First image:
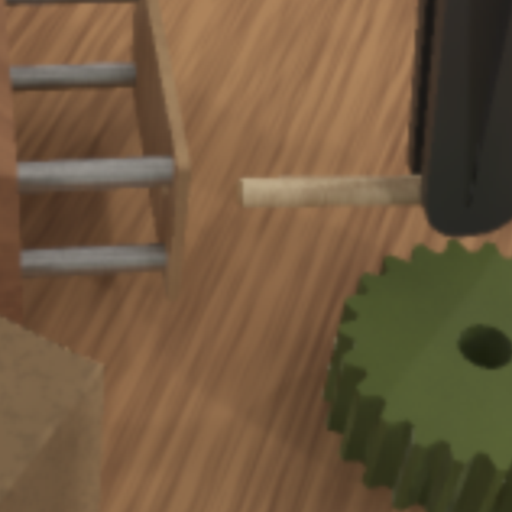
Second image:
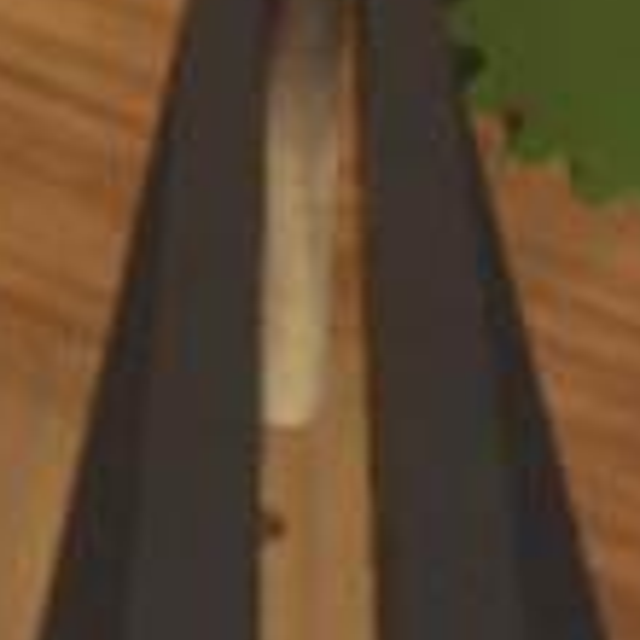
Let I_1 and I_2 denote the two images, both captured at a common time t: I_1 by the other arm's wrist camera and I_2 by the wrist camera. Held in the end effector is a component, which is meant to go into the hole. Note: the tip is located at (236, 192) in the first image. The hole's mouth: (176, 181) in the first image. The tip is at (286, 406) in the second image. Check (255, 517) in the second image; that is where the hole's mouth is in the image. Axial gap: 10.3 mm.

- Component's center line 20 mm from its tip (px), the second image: (297, 193)
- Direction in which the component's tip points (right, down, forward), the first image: [-0.99, 0.02, -0.10]
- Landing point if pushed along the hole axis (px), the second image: (286, 504)
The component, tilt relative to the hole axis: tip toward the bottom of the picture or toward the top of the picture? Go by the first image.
Up
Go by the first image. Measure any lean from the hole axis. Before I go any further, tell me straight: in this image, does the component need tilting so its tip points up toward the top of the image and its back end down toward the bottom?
No
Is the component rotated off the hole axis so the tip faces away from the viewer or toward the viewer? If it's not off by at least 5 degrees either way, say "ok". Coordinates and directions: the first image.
ok
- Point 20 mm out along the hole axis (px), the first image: (289, 176)
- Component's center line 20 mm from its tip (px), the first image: (350, 191)
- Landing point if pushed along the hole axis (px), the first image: (177, 195)
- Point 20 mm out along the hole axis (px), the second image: (253, 318)
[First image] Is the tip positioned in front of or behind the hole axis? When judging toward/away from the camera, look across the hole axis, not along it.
In front
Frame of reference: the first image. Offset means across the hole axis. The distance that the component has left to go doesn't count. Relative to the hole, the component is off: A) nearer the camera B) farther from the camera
A
